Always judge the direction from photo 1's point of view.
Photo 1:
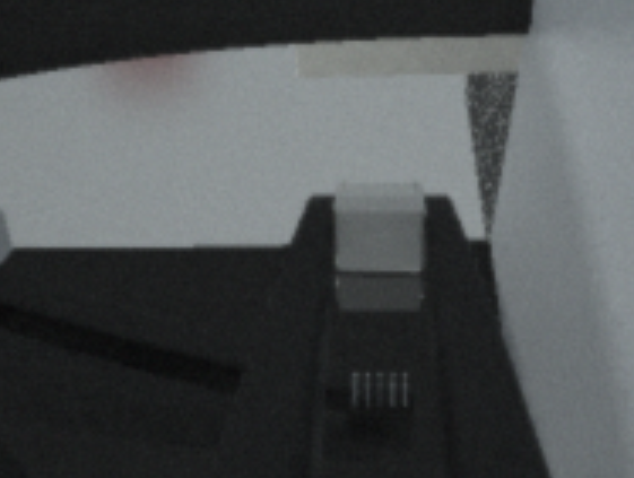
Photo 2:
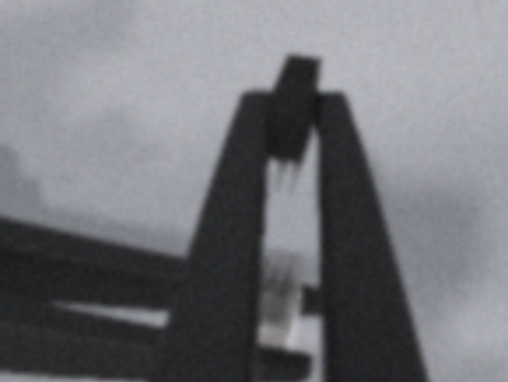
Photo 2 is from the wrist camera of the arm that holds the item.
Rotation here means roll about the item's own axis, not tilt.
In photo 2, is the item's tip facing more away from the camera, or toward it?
away
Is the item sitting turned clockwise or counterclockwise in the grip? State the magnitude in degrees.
counterclockwise, 10°
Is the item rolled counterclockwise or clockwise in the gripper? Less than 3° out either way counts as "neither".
counterclockwise
